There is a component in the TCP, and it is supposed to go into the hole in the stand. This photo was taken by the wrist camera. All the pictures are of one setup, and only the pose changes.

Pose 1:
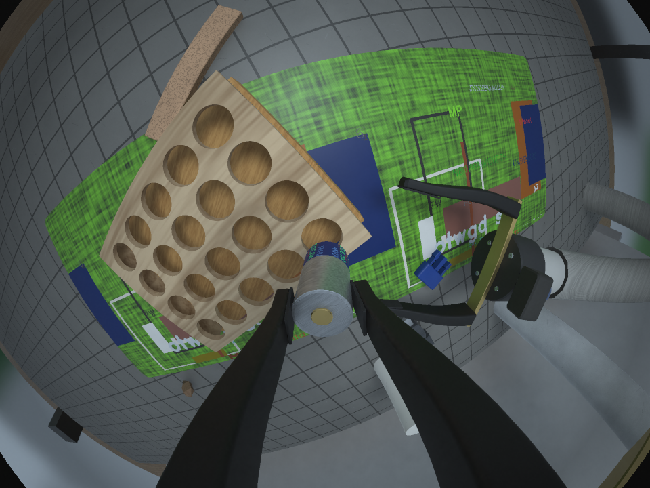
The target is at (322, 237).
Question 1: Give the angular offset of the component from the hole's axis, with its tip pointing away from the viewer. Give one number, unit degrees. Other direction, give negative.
+5
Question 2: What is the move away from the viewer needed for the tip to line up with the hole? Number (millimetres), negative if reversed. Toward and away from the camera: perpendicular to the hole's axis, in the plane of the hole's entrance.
-5.2
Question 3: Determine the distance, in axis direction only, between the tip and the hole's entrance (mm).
22.1

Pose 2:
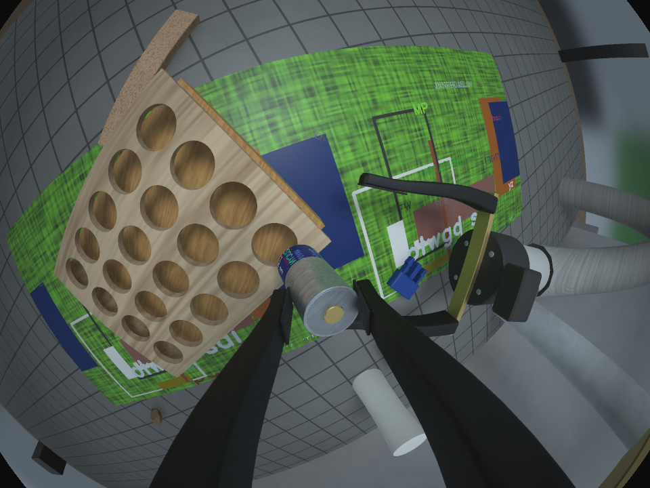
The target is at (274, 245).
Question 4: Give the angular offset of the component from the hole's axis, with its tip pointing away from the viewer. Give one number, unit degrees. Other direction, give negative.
0
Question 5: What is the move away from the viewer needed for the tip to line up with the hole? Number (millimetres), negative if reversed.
-11.6
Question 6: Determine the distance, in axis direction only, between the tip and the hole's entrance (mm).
5.8

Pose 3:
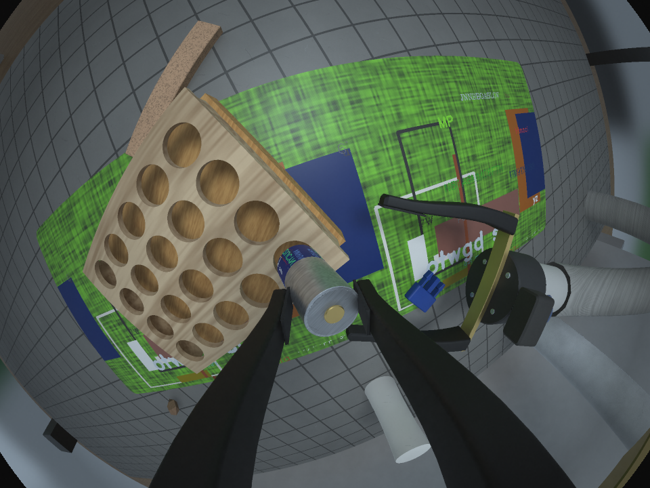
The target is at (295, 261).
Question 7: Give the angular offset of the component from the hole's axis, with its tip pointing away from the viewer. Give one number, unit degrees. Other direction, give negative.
+3
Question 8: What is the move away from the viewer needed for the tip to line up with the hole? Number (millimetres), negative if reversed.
+1.8
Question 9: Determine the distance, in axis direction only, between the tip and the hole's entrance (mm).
8.1

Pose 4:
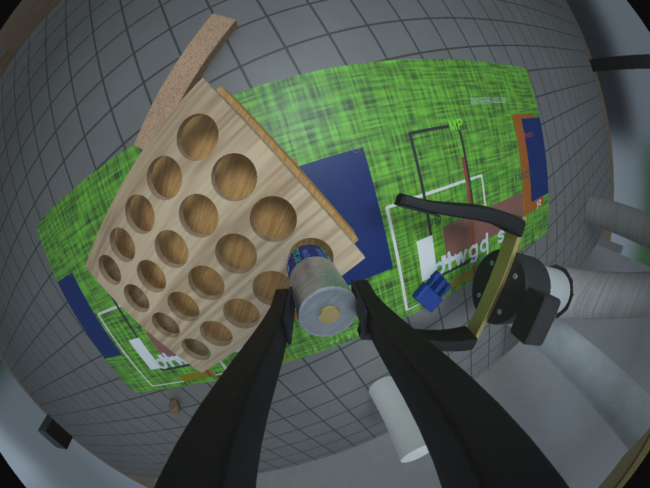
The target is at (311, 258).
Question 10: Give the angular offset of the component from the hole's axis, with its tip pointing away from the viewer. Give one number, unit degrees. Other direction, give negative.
+2
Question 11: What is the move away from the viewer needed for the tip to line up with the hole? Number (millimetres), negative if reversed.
-1.0
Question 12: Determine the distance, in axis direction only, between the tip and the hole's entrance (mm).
5.9

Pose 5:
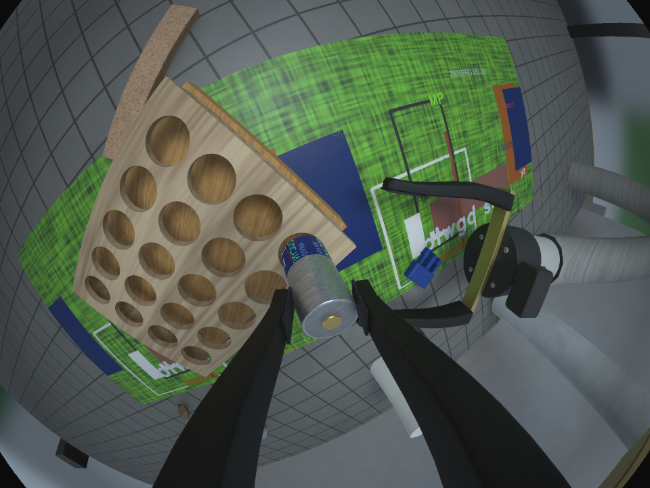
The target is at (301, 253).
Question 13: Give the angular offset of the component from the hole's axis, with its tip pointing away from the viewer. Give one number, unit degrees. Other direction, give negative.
-7
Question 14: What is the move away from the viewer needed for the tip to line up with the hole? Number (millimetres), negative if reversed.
+1.8
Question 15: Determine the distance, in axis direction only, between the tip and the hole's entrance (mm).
4.3

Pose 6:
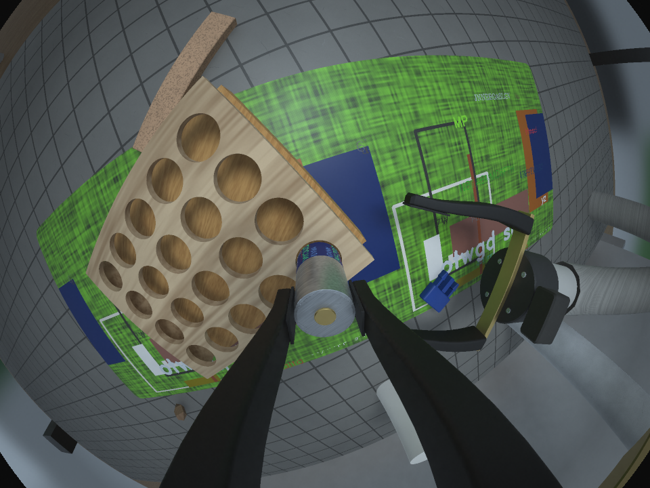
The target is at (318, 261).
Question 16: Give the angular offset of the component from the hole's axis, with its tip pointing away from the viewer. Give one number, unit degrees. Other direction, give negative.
0
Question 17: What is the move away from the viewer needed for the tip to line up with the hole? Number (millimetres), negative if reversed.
0.0
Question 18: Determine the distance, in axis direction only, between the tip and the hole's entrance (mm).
0.1

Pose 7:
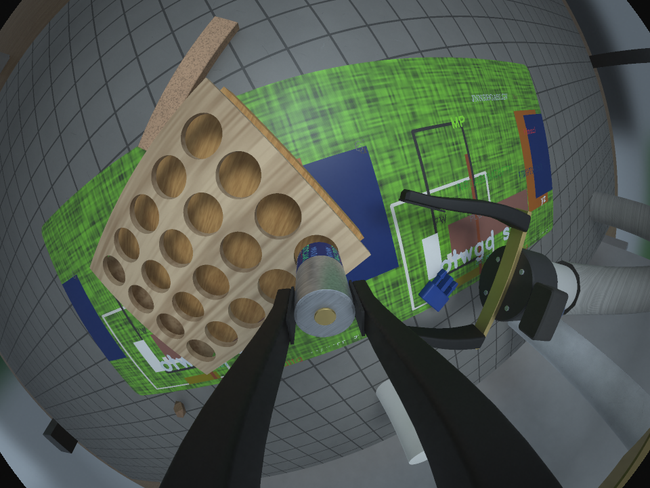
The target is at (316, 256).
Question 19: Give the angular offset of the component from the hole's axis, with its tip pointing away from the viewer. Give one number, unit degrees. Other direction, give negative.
-1
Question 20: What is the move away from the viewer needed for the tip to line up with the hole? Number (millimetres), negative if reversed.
-1.6
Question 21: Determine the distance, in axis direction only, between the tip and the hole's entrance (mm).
5.0

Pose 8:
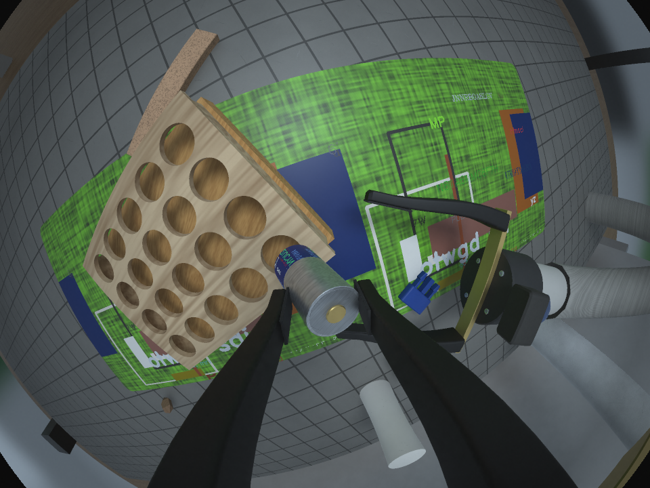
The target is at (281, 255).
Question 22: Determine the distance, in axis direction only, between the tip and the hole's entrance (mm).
12.9
